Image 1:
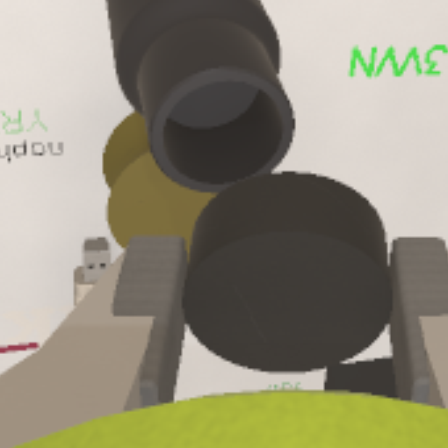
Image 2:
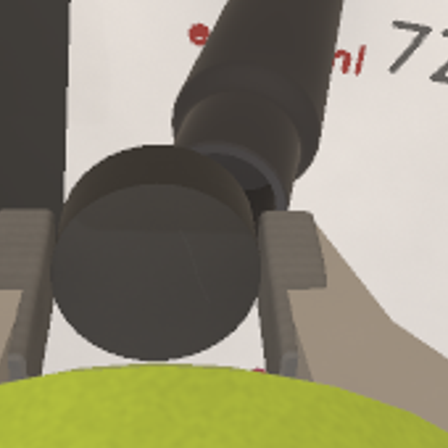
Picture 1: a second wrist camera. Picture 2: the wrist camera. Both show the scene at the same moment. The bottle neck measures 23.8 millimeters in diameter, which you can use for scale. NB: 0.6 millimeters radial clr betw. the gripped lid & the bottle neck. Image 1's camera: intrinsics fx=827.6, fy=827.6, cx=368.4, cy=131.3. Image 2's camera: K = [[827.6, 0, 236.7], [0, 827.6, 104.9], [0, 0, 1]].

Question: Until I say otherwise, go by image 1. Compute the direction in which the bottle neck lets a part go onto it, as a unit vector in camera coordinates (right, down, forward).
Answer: [-0.31, -0.51, 0.80]
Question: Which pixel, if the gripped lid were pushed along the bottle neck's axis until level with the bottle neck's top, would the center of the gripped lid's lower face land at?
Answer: (261, 168)
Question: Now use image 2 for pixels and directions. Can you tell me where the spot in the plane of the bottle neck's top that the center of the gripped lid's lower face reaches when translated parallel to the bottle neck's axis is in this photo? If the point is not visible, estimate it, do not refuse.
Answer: (188, 159)
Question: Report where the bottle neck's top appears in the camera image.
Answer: (221, 201)
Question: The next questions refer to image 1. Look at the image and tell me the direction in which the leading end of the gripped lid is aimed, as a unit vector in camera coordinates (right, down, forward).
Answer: [-0.06, -0.60, 0.80]
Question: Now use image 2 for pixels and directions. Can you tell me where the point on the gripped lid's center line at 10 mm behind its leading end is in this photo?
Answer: (157, 267)
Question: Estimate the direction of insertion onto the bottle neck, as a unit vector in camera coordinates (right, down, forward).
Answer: [0.17, -0.45, 0.87]
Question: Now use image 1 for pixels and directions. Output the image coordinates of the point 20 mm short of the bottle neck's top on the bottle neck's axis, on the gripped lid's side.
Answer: (247, 206)
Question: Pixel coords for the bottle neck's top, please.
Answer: (224, 134)
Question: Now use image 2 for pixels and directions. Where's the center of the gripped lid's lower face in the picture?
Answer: (157, 230)
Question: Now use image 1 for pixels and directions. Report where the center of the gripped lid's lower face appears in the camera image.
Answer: (289, 244)
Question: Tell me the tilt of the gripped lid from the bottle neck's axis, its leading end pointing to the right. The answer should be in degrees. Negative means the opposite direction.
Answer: 15
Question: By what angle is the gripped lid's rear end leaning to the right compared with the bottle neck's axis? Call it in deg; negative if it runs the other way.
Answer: -15
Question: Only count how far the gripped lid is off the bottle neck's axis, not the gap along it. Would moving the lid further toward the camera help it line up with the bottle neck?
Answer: Yes
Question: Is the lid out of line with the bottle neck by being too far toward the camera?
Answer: No
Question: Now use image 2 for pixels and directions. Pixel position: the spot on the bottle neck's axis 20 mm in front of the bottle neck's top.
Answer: (196, 273)
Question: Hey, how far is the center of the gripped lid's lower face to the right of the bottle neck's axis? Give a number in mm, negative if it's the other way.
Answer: -7.9
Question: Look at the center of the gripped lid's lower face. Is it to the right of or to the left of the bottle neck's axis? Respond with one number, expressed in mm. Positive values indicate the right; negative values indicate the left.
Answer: -7.9
